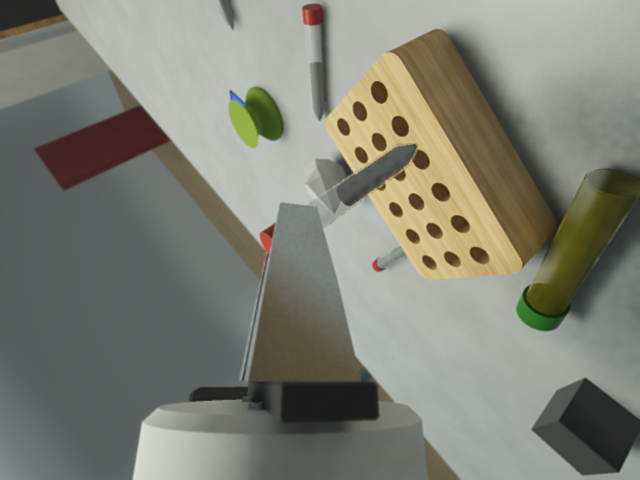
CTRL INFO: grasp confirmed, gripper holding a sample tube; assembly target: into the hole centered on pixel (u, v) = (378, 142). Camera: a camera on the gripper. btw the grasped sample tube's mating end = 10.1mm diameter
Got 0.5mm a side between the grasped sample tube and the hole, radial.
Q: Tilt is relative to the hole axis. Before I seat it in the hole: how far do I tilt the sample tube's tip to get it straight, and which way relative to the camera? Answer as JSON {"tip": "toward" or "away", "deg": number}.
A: {"tip": "toward", "deg": 2}
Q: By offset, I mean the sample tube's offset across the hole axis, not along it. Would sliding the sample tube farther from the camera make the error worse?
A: No
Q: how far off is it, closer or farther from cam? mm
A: closer, 43.5 mm
